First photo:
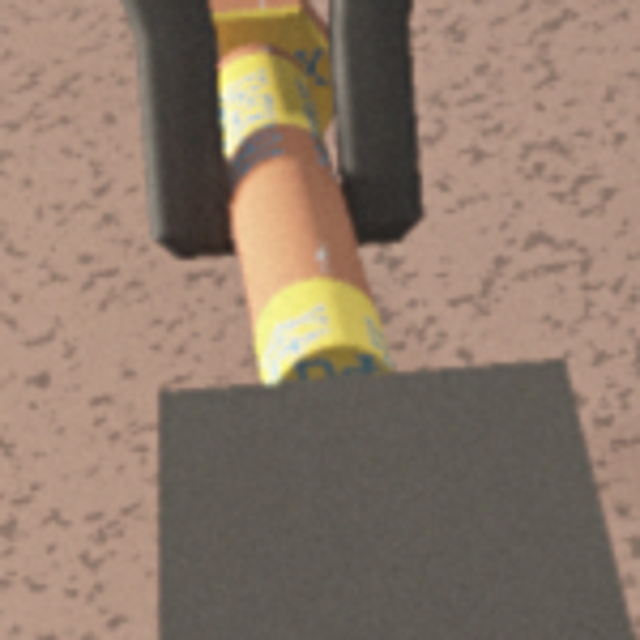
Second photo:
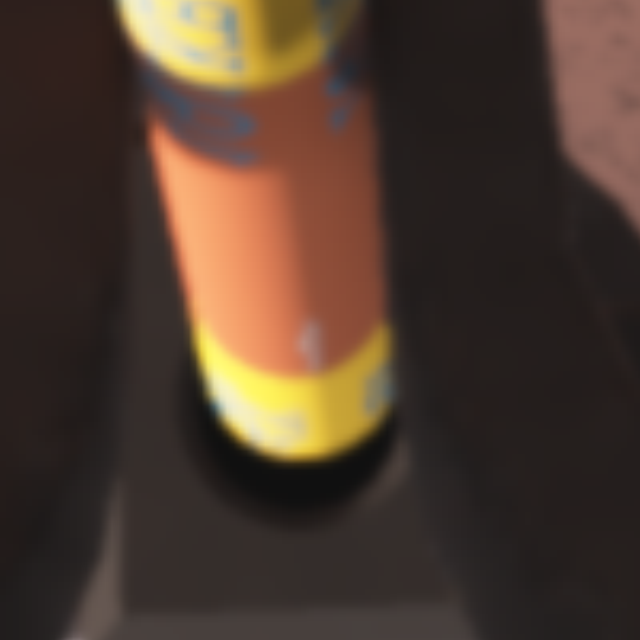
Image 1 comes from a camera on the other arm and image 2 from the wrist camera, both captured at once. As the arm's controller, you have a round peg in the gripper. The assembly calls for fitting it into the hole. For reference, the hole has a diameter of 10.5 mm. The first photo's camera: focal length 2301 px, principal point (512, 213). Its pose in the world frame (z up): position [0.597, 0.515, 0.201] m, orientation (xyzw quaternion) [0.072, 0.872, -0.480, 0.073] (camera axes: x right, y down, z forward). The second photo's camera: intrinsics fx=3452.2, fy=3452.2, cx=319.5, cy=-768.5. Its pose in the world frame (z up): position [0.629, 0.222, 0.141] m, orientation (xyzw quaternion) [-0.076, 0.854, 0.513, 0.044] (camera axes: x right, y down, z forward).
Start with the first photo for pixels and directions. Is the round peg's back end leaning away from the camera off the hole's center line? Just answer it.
Yes
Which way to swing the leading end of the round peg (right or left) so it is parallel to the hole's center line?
Left
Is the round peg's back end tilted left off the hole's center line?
Yes
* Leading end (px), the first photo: (335, 403)
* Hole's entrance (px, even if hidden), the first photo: (345, 506)
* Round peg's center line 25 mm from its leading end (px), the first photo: (300, 256)
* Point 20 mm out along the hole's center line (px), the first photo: (326, 325)
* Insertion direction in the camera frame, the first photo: [0.13, 0.54, -0.83]
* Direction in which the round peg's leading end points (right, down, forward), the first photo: [0.18, 0.38, -0.91]
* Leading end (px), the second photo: (304, 358)
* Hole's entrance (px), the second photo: (301, 397)
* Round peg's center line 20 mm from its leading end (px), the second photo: (279, 201)
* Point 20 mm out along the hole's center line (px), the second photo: (303, 330)
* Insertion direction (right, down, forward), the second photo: [-0.01, 0.45, 0.89]
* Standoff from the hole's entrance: 11.0 mm
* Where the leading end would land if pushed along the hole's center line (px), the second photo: (302, 393)
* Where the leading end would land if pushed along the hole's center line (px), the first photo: (346, 508)
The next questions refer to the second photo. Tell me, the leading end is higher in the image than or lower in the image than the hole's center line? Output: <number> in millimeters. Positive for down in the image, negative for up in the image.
-0.2
